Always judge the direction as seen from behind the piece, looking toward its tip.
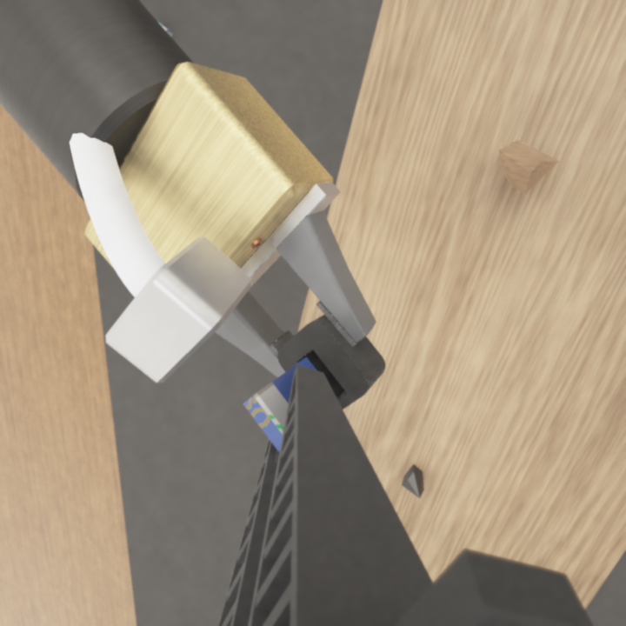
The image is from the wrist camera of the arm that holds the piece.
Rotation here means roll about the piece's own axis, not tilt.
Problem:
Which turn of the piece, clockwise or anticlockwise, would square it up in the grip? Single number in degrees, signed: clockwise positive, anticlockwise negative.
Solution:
-22

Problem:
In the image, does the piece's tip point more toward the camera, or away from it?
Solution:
away
